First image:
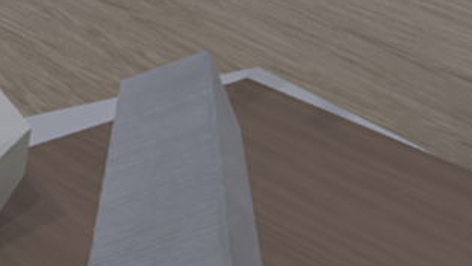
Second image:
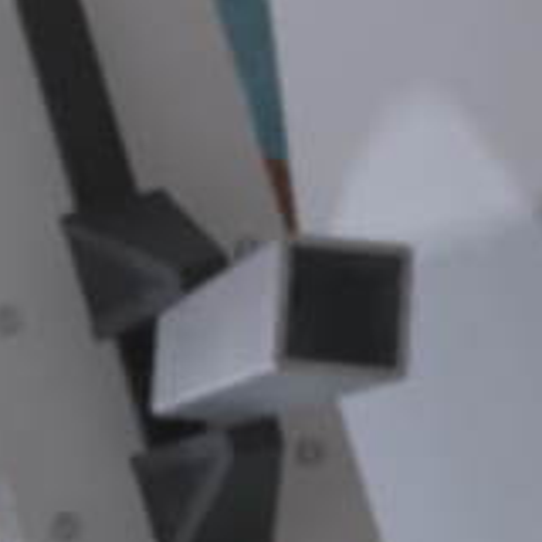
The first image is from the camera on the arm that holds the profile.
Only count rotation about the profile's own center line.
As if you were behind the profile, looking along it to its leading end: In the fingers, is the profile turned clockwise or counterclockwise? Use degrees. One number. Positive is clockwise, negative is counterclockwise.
-21
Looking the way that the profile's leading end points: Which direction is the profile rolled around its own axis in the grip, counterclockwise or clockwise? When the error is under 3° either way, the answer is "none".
Counterclockwise
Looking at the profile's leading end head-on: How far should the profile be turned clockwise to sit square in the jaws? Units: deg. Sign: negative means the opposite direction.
-21
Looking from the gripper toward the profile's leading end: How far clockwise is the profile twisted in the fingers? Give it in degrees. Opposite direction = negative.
-21
